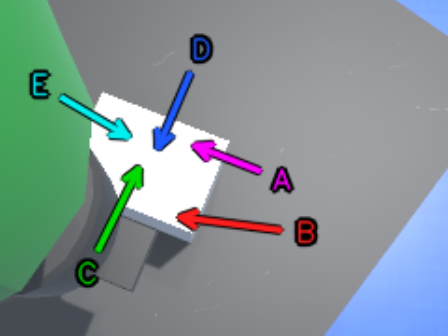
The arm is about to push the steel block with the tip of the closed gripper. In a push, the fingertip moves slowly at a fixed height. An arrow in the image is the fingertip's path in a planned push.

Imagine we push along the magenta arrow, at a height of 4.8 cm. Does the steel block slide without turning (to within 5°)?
No.
